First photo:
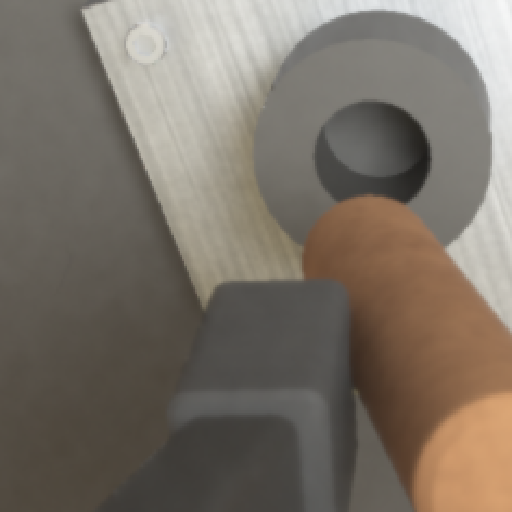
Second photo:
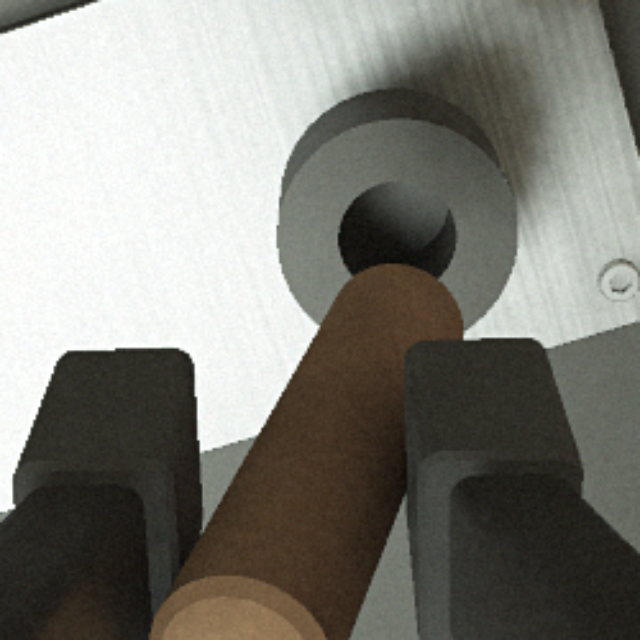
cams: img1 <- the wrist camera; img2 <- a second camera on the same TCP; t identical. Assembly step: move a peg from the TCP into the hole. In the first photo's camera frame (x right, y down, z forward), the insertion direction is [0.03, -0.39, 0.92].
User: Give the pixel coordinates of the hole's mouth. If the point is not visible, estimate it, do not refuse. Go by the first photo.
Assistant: (372, 157)
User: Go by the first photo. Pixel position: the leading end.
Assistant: (366, 258)
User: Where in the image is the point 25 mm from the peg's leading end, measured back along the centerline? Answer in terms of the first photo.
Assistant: (420, 344)
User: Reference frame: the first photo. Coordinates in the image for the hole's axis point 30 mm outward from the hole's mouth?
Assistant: (354, 254)
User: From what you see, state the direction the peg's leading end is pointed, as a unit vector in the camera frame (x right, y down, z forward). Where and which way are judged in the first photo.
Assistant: [-0.18, -0.32, 0.93]
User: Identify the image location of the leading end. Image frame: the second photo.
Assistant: (398, 323)
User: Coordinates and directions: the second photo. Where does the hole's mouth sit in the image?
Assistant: (397, 238)
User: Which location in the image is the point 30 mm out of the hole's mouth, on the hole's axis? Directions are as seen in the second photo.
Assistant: (410, 339)
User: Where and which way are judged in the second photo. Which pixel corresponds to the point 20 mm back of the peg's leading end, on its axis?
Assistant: (351, 424)
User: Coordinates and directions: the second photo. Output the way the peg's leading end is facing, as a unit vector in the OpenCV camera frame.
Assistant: [0.25, -0.45, 0.86]
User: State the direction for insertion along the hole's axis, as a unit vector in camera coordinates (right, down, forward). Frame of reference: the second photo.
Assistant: [0.03, -0.39, 0.92]
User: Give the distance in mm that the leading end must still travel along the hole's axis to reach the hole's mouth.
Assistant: 28.4 mm
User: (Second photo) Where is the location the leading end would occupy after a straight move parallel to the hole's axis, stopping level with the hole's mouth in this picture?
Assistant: (388, 230)
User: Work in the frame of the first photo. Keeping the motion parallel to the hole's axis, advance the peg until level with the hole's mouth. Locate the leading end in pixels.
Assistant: (381, 166)
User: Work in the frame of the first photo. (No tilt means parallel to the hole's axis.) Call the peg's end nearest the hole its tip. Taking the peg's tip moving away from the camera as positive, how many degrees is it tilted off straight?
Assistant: 6.3°
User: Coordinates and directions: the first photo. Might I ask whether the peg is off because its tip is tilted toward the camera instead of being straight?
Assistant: No
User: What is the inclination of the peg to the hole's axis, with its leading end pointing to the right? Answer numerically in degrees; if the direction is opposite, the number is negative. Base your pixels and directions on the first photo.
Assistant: -11.5
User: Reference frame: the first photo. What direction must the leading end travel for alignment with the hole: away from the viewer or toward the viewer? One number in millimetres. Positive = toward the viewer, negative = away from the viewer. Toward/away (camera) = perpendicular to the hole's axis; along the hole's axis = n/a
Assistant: 0.7
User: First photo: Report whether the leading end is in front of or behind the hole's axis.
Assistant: behind
